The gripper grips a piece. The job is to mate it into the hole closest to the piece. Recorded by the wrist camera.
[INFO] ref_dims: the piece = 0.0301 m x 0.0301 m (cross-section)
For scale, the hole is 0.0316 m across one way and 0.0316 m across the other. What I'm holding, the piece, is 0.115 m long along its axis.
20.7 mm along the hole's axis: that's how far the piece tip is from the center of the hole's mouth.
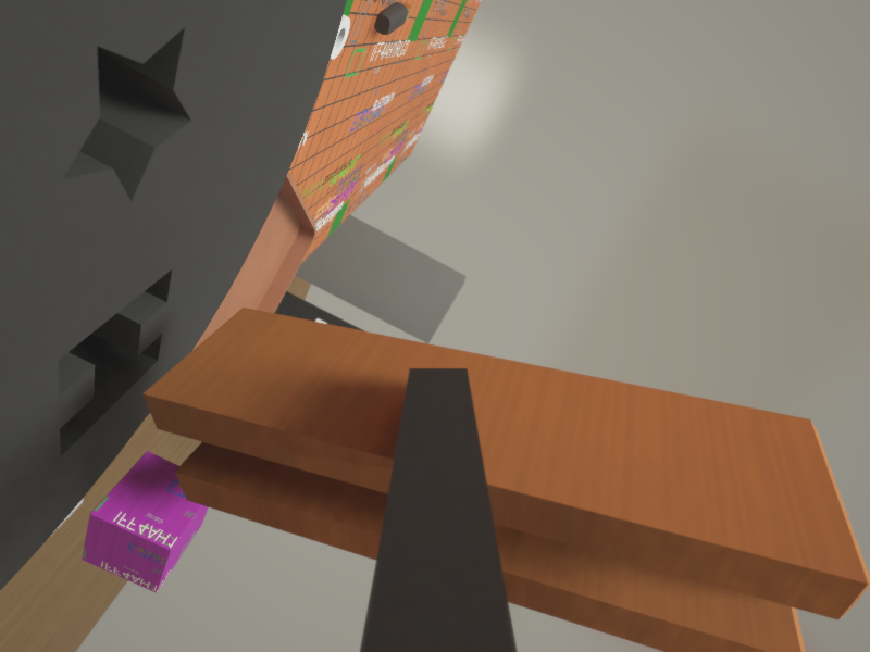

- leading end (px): (211, 399)
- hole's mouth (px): (117, 360)
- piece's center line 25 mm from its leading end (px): (313, 425)
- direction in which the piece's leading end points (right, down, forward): [-0.95, -0.17, 0.26]
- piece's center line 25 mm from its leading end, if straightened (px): (314, 449)
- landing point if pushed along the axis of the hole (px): (122, 356)

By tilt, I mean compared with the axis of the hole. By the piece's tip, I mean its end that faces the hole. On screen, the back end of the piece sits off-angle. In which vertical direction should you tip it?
Down

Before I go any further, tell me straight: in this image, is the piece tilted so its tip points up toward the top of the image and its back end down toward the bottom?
No

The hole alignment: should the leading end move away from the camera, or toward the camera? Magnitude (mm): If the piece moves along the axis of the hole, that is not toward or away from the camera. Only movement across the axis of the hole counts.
1 mm toward

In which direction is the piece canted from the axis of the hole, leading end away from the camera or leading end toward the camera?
away

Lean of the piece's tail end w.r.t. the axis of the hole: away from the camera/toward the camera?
toward
